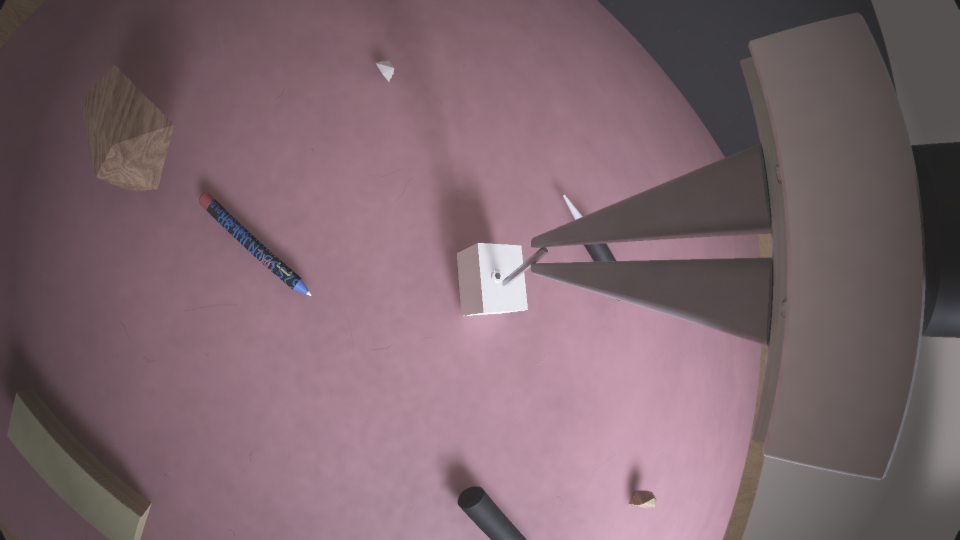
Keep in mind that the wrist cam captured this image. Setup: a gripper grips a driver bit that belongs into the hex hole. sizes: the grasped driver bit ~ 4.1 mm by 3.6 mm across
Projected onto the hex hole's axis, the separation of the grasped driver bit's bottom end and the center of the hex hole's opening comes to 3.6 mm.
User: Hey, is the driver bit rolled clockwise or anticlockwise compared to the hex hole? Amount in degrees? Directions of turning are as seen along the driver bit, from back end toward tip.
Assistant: Can't tell exactly from this view: somewhere between 33 degrees clockwise and 7 degrees anticlockwise. A closer look or another angle would help.
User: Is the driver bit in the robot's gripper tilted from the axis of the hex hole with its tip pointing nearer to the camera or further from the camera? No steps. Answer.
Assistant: Nearer
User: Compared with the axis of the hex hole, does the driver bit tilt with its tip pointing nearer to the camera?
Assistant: Yes
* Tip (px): [504, 283]
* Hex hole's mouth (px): [497, 275]
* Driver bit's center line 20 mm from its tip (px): [524, 267]
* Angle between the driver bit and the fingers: 28 degrees
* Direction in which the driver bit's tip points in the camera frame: [-0.48, 0.47, 0.74]
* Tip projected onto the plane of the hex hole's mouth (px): [500, 284]
